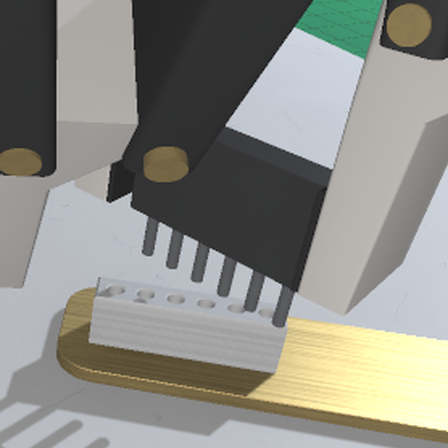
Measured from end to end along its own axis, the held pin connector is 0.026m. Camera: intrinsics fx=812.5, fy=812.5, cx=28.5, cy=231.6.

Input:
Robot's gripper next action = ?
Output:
Twist the held pin connector 33° counterclockwise, as seen from its top. Shift the held pin connector 2.6 mm left and 1.1 mm away from the camera. Then push it straight in.
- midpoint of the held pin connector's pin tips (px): [209, 286]
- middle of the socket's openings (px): [190, 300]
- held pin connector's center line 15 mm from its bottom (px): [227, 208]
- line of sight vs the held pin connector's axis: 55°
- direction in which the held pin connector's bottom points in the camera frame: [-0.07, 0.84, 0.55]
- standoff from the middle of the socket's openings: 4.4 mm
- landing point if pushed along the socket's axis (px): [204, 307]
